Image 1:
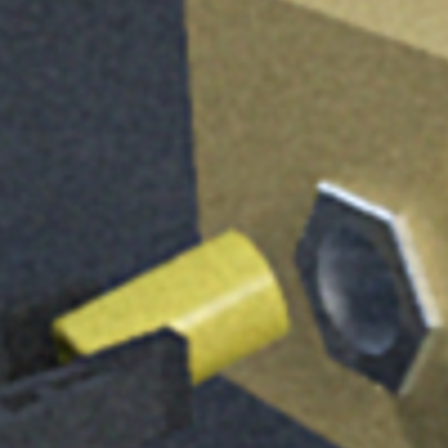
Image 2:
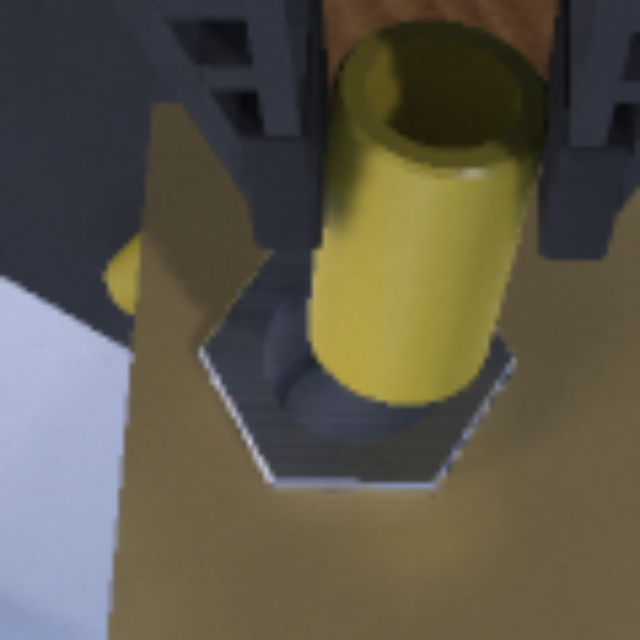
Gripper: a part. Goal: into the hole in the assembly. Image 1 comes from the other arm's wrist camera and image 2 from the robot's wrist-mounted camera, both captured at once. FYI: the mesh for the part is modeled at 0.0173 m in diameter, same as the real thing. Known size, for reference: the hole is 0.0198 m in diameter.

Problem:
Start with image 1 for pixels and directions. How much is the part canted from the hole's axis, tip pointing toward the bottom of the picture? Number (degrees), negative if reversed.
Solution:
-8

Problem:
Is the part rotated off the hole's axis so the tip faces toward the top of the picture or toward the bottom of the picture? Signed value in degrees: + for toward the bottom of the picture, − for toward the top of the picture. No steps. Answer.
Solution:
-8

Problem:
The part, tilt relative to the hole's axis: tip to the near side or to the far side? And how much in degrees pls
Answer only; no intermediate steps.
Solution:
near side, 13°

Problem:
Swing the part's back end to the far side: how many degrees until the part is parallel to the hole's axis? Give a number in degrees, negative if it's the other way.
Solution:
-13

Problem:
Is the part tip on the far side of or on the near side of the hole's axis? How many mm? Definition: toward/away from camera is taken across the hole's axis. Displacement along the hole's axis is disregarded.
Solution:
far side, 1.8 mm

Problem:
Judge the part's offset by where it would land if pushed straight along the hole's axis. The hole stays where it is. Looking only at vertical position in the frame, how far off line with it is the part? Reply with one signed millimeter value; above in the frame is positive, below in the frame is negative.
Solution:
+6.0 mm

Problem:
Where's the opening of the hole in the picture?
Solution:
(357, 290)

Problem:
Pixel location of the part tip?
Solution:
(255, 284)

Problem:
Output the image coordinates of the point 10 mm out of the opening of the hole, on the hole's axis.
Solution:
(303, 310)

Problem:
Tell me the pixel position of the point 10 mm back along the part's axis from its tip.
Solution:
(197, 315)

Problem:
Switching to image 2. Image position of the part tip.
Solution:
(399, 329)

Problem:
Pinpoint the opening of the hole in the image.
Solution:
(357, 353)

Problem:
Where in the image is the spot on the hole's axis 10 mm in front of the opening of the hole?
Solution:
(354, 310)

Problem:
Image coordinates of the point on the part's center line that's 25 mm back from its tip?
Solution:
(436, 134)

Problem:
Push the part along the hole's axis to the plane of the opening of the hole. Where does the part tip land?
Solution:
(399, 392)

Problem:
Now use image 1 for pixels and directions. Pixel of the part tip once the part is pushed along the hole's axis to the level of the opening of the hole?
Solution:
(338, 255)

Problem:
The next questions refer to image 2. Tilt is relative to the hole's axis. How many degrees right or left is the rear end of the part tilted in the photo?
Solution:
7° right.

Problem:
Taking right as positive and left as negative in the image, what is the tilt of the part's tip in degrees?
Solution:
-7°
